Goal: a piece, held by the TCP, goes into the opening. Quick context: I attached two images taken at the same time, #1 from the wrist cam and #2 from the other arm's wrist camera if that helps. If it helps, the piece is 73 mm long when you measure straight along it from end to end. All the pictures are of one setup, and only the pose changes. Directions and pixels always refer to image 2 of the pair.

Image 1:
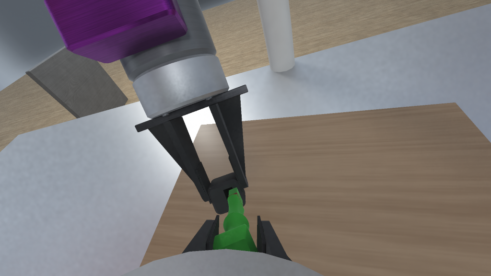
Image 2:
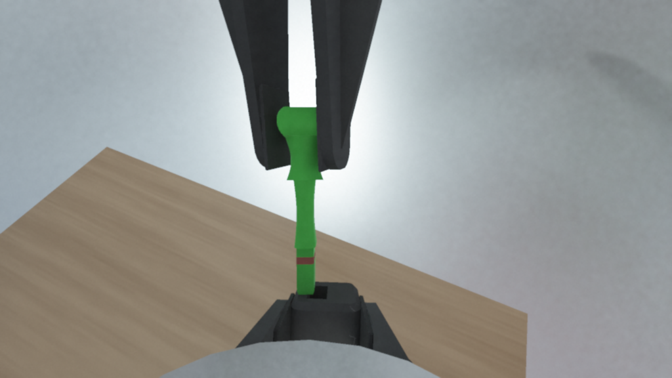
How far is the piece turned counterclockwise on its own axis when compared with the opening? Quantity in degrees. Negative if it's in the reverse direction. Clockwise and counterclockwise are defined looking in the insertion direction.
2

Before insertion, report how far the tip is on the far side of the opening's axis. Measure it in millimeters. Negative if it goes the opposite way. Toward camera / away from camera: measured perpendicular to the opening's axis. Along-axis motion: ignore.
0.5

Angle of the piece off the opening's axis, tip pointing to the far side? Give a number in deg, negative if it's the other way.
0

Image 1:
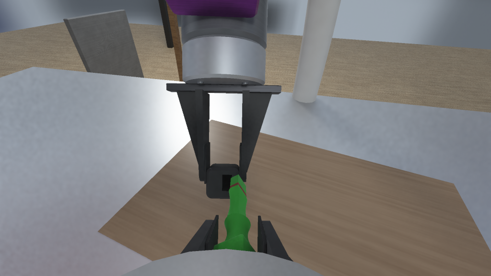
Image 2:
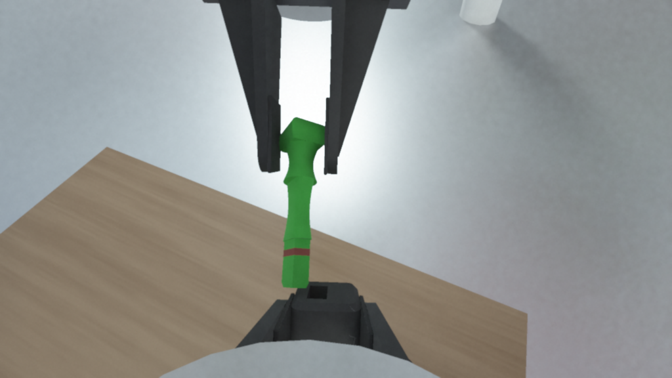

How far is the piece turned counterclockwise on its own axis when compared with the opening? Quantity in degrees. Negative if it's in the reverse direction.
30

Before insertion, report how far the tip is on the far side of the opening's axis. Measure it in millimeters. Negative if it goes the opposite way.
-1.7

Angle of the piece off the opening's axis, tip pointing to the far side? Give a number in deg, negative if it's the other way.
-19

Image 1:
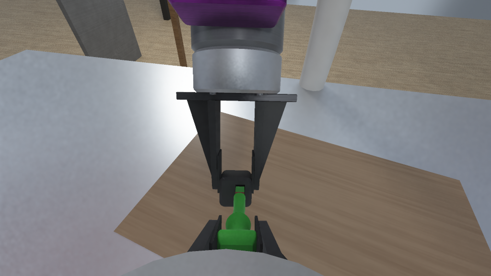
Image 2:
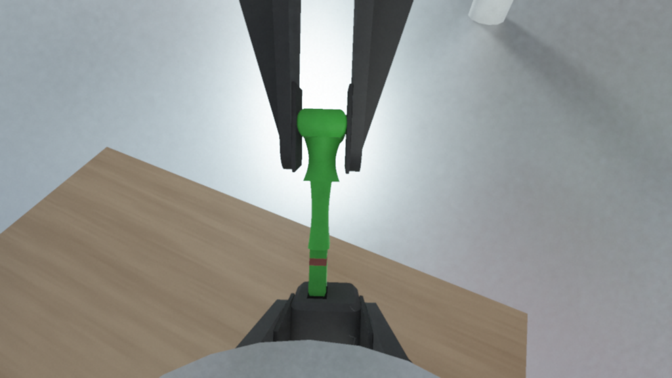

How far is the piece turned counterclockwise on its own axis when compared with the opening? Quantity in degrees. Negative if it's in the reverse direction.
0

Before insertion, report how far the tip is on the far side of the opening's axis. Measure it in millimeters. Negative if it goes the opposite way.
0.0

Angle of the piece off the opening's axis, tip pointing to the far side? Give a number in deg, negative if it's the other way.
0

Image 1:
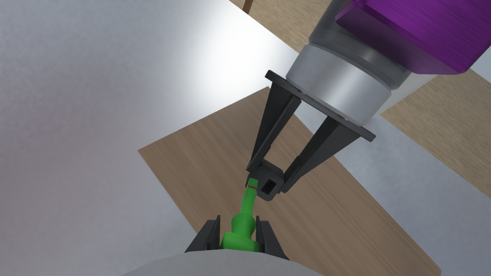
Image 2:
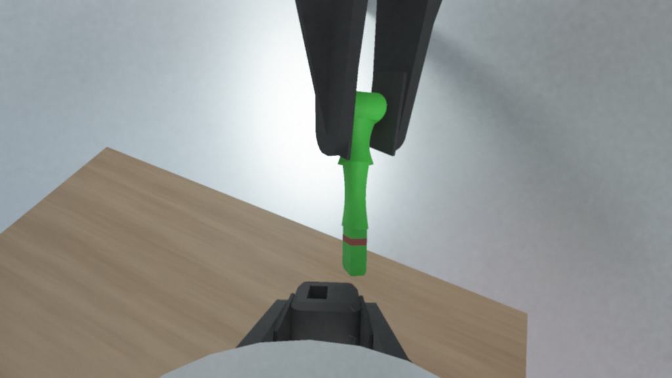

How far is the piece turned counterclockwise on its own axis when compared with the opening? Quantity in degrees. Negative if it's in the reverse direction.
13

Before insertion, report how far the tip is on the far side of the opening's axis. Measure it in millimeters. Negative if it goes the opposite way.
1.2

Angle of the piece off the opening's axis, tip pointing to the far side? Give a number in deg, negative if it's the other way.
-2

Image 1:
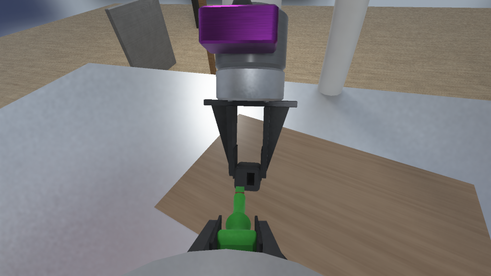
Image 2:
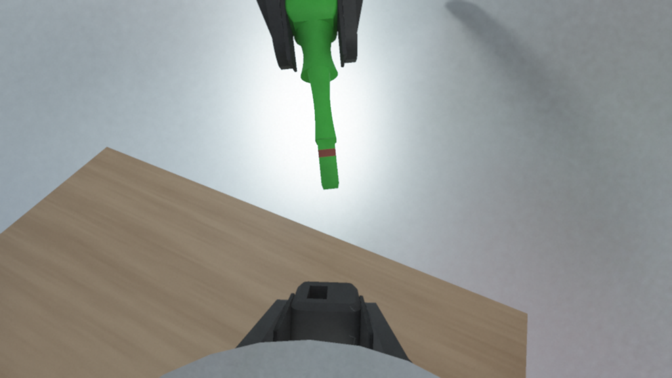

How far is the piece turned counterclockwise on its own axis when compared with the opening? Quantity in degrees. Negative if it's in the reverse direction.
0

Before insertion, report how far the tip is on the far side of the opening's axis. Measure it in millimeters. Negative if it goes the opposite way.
-3.8

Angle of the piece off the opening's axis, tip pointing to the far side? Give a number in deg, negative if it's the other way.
-1

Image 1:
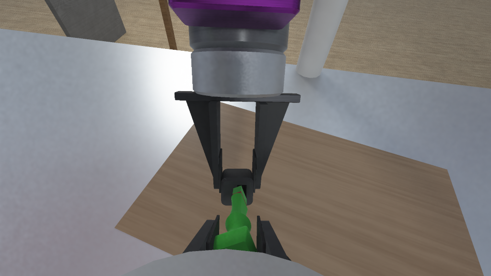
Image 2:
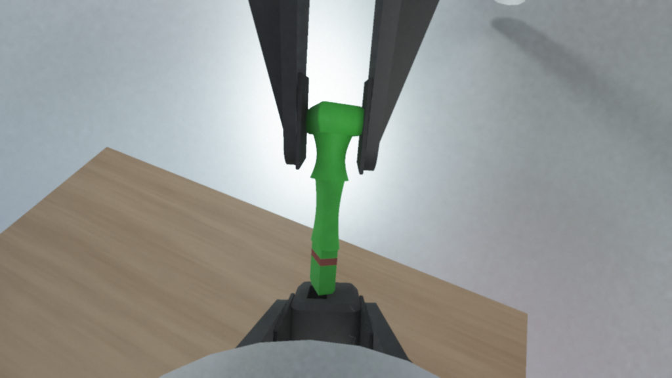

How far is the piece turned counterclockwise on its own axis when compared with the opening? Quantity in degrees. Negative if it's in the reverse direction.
22

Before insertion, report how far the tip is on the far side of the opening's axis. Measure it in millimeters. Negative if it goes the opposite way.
-0.7

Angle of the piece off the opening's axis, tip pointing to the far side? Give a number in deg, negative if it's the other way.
6
